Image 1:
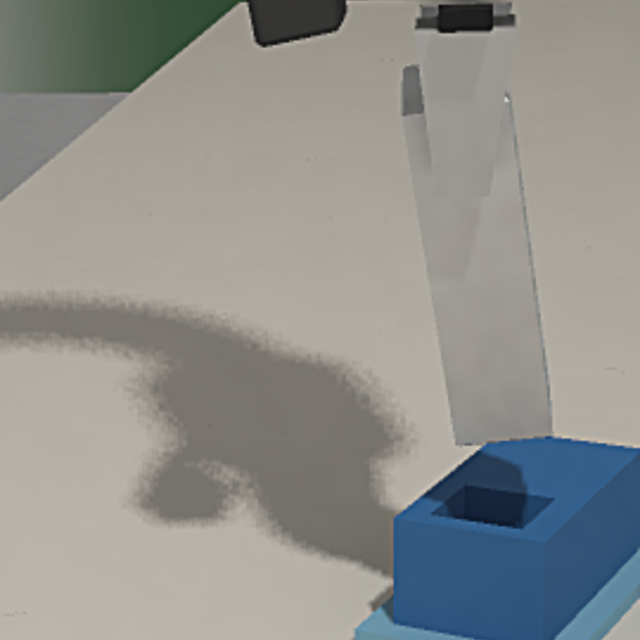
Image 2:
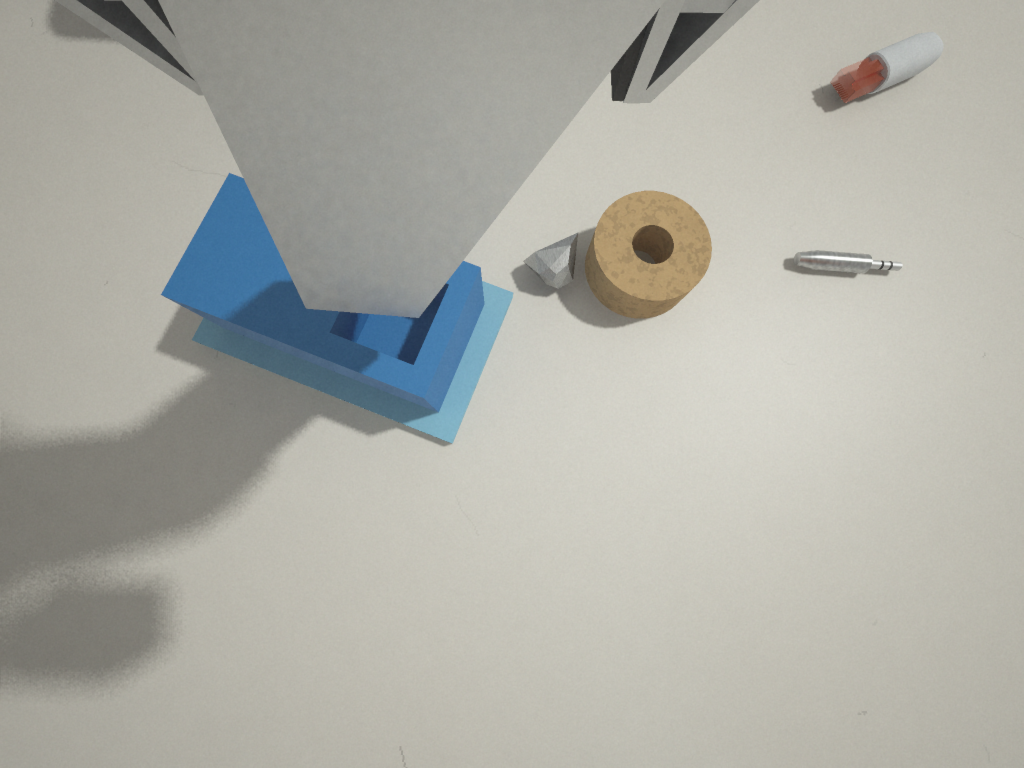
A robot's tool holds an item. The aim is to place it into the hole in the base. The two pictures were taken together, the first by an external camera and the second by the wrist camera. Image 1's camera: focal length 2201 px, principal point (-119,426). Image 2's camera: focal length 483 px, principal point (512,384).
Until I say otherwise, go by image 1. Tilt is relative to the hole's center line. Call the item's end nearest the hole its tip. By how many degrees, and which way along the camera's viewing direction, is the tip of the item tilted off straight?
18° away from the camera
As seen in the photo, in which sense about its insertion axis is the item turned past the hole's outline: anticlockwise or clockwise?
anticlockwise
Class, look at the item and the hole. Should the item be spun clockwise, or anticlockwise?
clockwise
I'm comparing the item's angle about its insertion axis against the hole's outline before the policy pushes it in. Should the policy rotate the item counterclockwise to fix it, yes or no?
No.
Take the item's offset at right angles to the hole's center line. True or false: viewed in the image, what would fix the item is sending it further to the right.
False
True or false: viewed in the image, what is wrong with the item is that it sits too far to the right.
True
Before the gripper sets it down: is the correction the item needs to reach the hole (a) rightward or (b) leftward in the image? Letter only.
b
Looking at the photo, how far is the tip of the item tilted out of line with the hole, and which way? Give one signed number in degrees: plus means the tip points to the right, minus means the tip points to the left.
8°
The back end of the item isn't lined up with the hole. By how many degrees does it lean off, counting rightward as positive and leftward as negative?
-8°
